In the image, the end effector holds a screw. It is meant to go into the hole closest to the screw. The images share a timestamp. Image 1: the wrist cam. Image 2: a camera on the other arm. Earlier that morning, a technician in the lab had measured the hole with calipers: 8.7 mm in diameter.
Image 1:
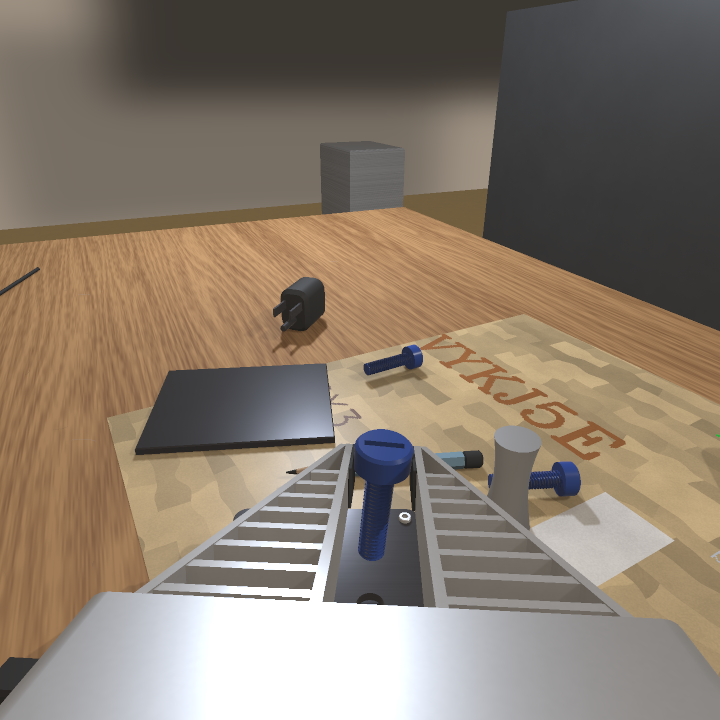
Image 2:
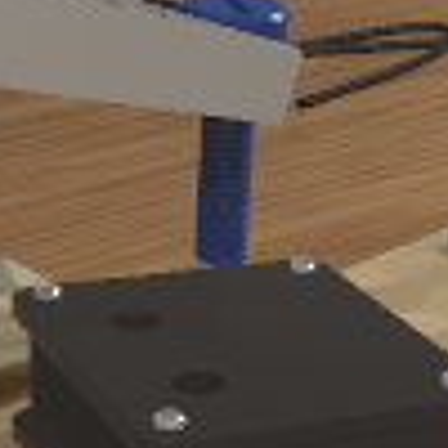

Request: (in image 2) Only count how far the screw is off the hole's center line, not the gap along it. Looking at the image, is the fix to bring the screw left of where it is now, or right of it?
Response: The fix is to bring it left.

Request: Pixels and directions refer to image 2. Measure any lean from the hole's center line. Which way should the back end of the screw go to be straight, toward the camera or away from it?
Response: Away from the camera, by 4°.

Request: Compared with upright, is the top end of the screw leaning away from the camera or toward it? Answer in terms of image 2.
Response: toward

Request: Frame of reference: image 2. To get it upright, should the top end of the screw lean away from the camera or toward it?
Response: away

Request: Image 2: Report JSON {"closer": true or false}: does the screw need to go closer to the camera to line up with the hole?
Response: {"closer": true}

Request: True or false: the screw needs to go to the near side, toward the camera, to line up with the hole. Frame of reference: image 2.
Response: True
